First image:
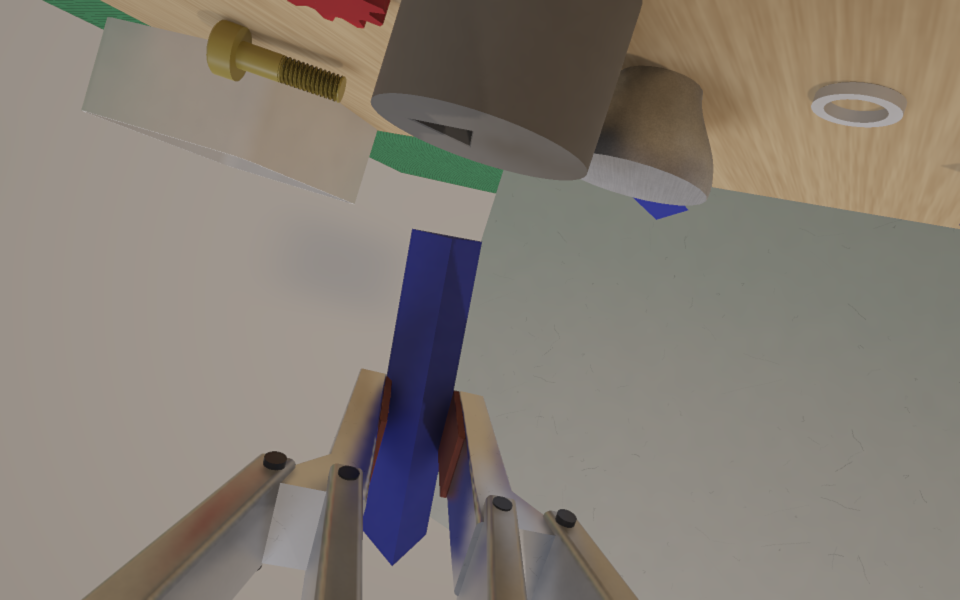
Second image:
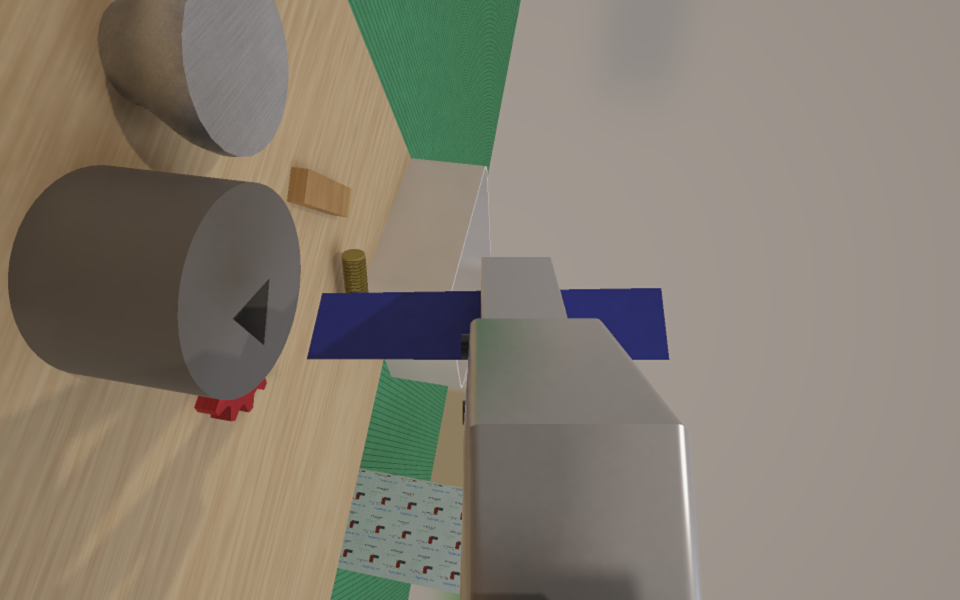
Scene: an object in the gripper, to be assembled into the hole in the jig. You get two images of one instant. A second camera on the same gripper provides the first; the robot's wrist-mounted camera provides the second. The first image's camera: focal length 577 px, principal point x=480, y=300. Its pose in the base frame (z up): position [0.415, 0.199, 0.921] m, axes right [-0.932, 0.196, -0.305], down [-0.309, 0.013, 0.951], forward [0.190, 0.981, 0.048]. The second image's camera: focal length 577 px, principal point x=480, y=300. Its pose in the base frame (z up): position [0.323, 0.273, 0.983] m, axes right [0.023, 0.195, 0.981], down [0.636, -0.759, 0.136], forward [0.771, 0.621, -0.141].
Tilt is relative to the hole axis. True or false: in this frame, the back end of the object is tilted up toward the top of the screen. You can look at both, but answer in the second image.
True
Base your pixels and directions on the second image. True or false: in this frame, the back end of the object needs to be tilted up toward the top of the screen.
False
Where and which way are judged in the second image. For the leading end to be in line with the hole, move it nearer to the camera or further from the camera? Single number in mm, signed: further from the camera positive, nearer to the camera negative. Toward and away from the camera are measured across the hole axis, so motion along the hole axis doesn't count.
19
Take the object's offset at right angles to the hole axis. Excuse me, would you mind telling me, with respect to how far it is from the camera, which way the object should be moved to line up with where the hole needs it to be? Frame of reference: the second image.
Farther from the camera
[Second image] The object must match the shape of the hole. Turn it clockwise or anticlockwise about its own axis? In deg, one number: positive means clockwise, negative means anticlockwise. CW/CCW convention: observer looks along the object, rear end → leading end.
25
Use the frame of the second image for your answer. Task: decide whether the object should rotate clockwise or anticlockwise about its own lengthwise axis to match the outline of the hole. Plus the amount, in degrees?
25° clockwise
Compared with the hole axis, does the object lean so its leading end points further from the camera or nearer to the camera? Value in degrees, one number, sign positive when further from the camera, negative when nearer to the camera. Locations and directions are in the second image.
1
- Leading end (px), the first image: x=448, y=236
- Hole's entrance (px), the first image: x=450, y=132
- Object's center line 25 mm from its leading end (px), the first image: x=433, y=319
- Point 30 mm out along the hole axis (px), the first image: x=421, y=223
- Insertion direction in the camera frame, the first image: [0.31, -0.95, -0.05]
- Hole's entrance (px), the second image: x=257, y=314
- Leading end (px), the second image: x=322, y=335
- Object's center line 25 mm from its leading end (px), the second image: x=403, y=334
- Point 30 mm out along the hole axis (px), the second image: x=341, y=326
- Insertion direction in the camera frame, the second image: [-0.98, -0.14, 0.14]
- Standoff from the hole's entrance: 32 mm
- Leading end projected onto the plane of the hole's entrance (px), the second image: x=224, y=320
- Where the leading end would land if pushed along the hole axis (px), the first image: x=482, y=130
